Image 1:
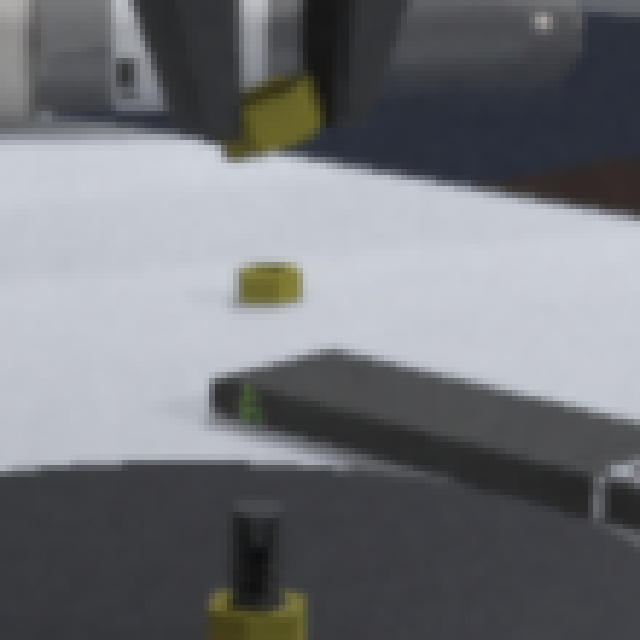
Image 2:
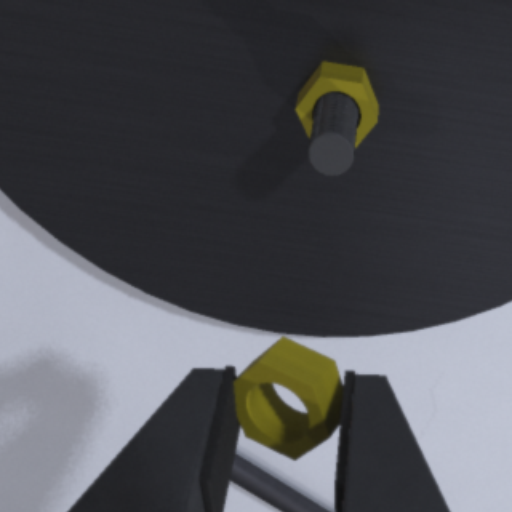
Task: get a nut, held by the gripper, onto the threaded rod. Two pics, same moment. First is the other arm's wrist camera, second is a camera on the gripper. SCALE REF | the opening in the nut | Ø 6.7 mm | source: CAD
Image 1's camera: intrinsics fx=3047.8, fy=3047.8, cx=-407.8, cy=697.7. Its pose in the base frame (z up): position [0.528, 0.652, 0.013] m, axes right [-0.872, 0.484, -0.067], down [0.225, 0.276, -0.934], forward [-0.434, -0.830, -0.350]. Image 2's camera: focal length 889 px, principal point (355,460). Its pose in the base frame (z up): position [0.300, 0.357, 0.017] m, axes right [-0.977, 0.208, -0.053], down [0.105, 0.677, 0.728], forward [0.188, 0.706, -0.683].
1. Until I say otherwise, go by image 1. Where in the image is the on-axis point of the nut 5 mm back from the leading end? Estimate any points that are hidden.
(257,96)

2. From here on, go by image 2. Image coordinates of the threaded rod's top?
(330,155)

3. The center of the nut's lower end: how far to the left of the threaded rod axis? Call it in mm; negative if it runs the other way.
-0.4

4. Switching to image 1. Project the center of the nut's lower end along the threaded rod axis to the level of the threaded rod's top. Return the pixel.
(271,514)

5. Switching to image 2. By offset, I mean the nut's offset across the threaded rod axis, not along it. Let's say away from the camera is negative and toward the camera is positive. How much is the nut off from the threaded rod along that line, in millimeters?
-3.0 mm

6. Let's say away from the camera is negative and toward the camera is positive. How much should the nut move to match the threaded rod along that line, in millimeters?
+3.0 mm

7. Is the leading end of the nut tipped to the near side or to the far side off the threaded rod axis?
Far side

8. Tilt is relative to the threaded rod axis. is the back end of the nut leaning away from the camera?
no

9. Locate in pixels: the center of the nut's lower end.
(301,384)

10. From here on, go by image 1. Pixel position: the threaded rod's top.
(257,507)

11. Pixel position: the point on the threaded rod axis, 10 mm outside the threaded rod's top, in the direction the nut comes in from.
(258,416)

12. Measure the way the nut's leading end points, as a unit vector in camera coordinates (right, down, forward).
[0.43, 0.85, 0.31]

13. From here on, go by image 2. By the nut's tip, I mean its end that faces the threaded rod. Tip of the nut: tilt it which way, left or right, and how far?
22° to the left

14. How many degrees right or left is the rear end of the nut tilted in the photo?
22° left.

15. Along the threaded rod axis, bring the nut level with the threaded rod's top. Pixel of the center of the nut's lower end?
(330,177)

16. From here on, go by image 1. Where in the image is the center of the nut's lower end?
(275,141)

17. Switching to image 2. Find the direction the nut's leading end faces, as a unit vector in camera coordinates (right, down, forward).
[0.40, -0.58, 0.70]

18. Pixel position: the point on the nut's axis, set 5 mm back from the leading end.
(277,412)
